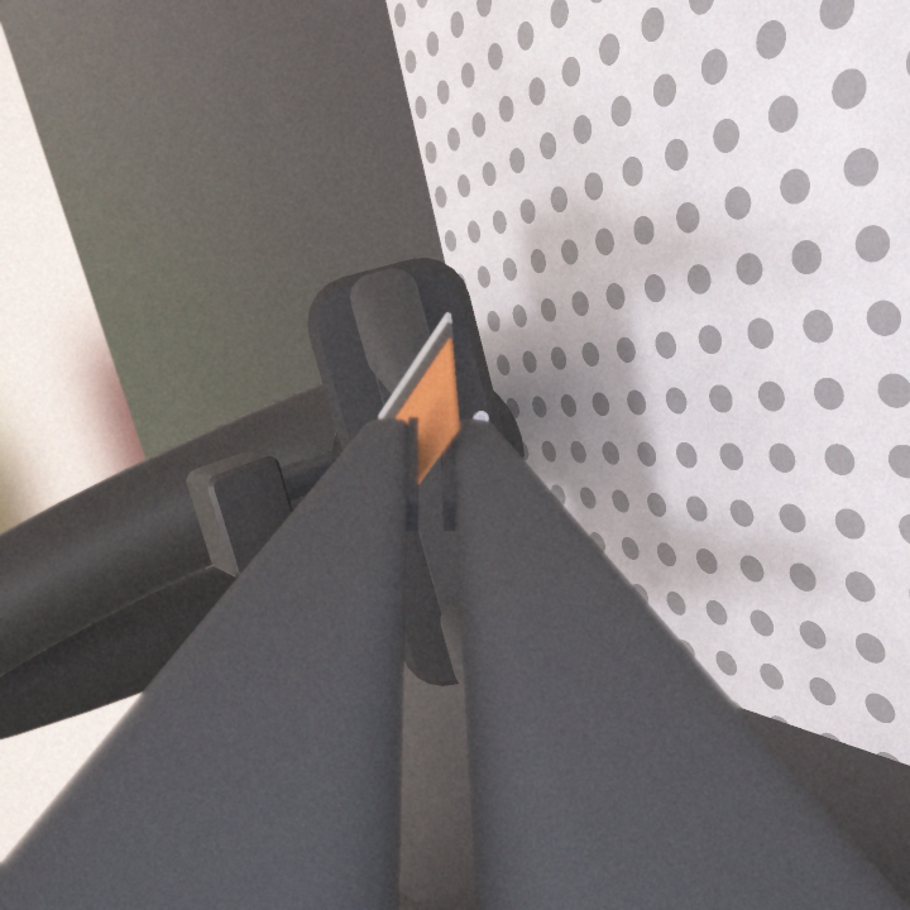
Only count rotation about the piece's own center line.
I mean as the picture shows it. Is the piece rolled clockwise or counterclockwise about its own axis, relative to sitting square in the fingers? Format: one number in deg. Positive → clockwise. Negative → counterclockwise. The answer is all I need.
+31
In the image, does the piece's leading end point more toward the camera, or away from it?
Away
